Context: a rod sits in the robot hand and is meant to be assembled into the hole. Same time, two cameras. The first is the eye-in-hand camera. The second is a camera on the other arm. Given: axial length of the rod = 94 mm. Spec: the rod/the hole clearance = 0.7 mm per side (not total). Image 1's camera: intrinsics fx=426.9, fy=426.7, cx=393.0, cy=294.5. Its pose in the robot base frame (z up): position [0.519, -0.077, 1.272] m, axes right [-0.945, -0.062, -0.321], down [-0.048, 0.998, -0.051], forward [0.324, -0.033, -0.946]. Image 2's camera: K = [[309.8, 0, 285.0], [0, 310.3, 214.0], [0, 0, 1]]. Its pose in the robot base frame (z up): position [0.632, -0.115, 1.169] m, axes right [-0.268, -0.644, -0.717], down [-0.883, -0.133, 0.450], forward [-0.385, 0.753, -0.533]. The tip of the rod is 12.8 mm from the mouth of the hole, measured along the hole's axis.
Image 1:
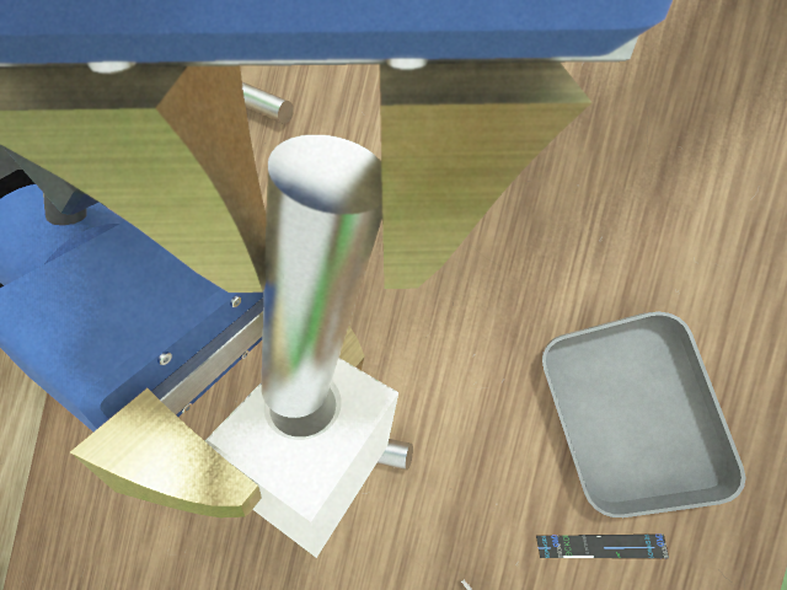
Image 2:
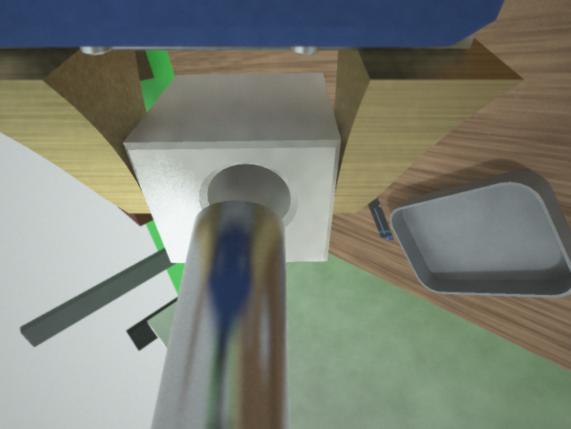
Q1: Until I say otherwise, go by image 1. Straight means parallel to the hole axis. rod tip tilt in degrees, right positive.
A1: -7
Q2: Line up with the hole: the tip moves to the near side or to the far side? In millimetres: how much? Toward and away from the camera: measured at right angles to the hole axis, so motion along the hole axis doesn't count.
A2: 1 mm to the near side
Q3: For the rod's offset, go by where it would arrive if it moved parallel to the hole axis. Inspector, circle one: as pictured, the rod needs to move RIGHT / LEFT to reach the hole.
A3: Right
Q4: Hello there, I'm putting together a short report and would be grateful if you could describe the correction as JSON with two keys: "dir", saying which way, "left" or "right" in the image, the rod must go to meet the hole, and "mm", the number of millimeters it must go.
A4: {"dir": "right", "mm": 2}
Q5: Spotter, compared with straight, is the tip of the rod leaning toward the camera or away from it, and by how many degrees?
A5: Away from the camera, 6°
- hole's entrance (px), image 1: [303, 403]
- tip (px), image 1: [295, 385]
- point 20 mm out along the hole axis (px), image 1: [299, 375]
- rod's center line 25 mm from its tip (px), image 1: [301, 351]
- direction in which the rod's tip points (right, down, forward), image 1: [-0.25, 0.60, 0.76]
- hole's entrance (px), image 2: [248, 203]
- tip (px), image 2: [240, 230]
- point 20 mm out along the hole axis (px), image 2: [241, 255]
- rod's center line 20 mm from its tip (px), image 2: [233, 304]
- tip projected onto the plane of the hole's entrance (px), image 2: [244, 199]
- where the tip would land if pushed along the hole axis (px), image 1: [297, 403]
